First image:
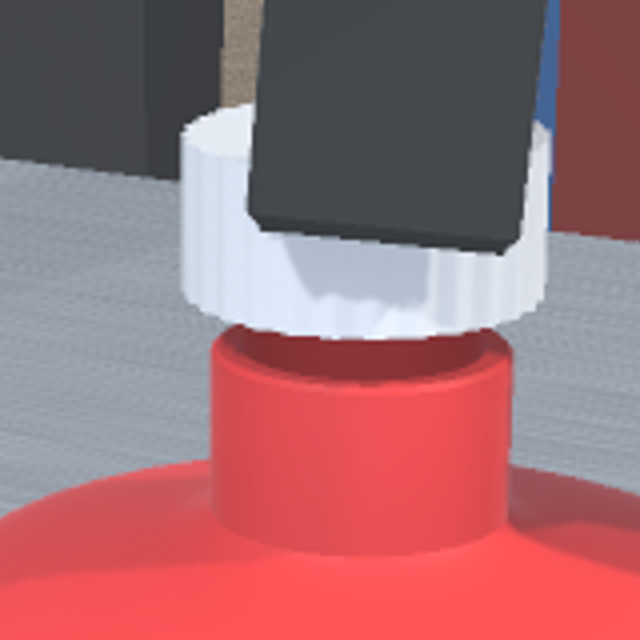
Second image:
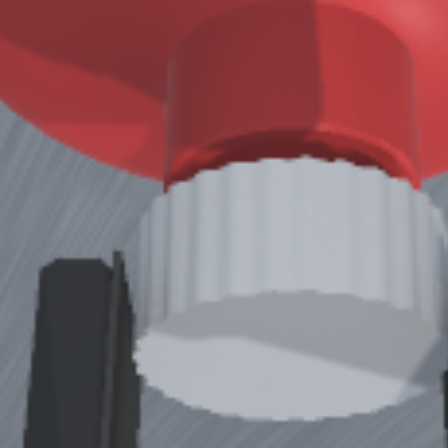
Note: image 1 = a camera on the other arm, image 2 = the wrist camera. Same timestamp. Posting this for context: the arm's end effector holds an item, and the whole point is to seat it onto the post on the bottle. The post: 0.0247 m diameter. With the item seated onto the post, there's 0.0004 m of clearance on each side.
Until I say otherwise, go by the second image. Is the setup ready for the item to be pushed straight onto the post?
Yes. It's lined up and straight, so guide it straight on.

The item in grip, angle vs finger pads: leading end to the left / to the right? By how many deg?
0 deg
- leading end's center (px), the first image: (363, 289)
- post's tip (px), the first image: (362, 344)
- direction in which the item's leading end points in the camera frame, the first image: [0.01, 0.94, 0.33]
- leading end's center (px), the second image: (292, 238)
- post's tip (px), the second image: (292, 197)
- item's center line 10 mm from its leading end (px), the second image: (292, 333)
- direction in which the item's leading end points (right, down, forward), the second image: [-0.01, -0.91, 0.41]
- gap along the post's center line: 5 mm
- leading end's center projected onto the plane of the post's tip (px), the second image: (291, 197)
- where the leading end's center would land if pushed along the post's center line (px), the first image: (362, 344)

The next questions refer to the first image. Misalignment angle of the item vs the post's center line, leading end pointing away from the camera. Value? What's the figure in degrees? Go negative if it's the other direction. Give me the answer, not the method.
0
